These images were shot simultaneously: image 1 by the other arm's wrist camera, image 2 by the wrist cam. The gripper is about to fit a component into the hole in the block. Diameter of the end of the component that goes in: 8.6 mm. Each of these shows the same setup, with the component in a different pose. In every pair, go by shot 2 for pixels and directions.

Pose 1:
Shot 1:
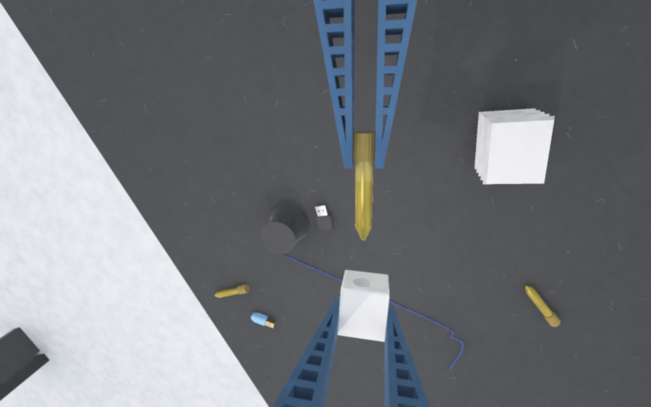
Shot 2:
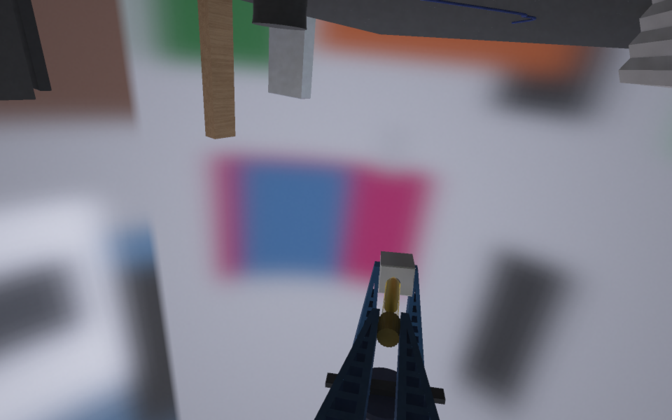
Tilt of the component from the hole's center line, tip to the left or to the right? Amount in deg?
right, 4°
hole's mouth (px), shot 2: [393, 283]

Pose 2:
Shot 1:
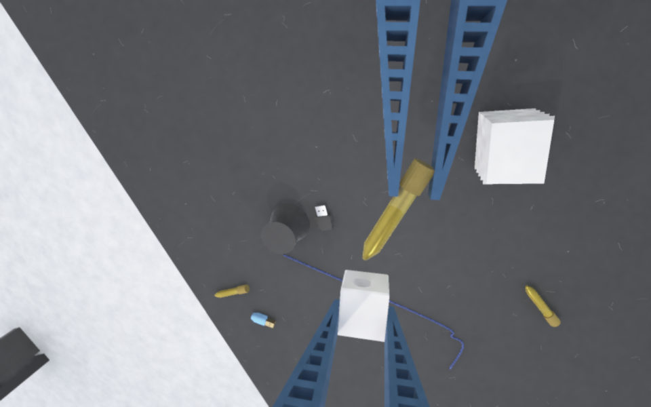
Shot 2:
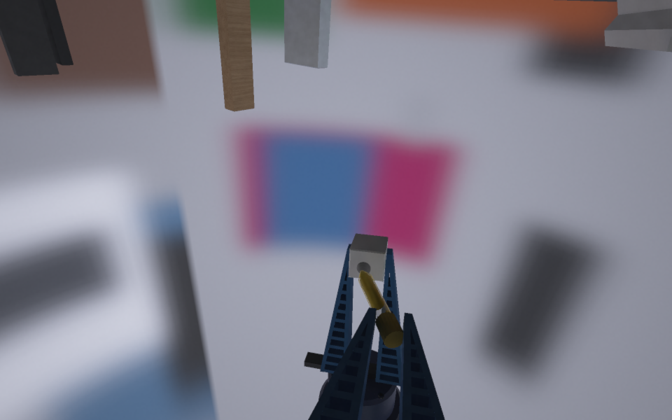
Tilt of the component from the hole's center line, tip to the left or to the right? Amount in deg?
left, 25°
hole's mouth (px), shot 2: [363, 268]

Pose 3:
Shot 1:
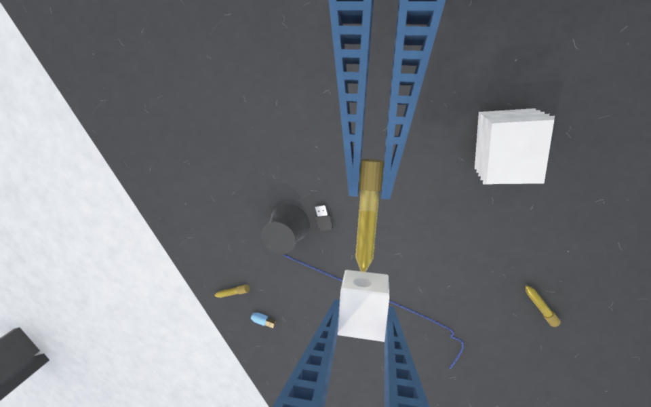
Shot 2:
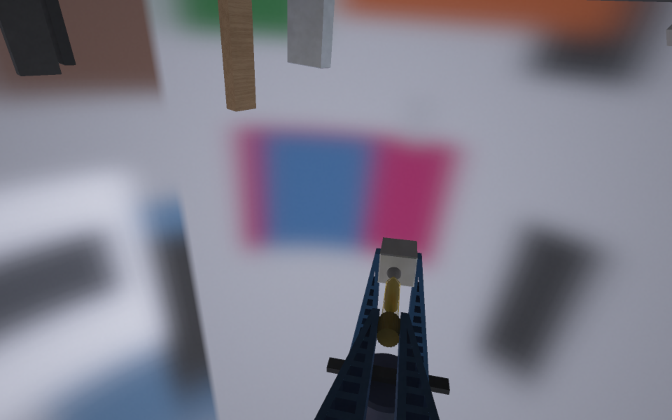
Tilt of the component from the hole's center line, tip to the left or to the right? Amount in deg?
0°
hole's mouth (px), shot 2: [394, 273]
